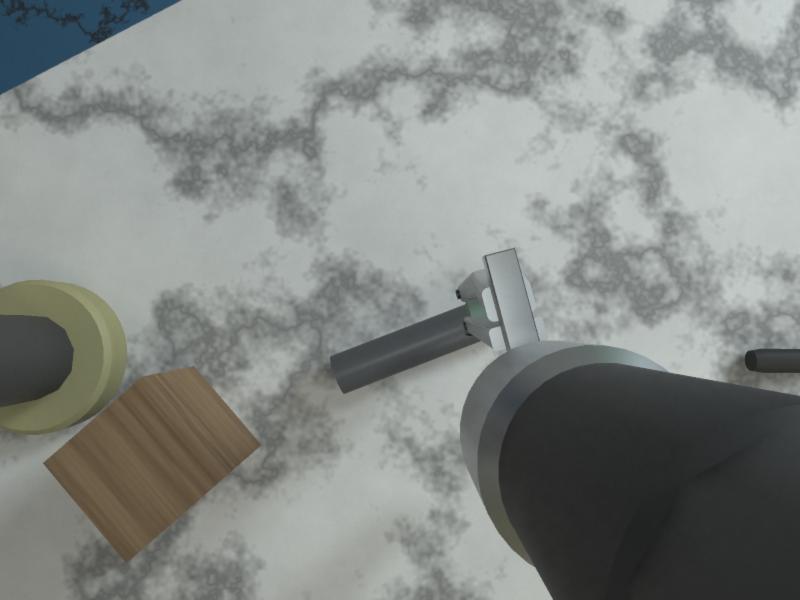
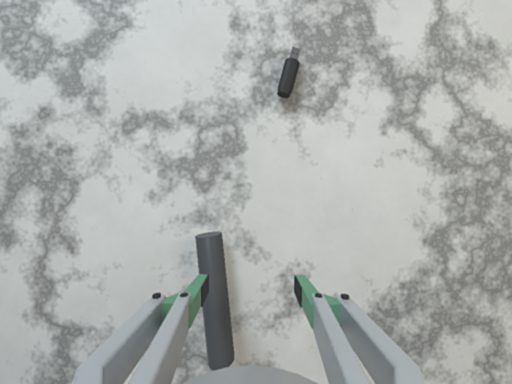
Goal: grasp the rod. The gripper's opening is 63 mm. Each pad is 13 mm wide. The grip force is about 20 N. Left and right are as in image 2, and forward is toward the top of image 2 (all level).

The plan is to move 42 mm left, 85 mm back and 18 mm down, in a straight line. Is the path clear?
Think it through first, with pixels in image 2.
Path of the gripper's tip: (251, 283) to (201, 378)
Height above the table: 44 mm to 26 mm
Nothing is in the way.
Answer: Yes.
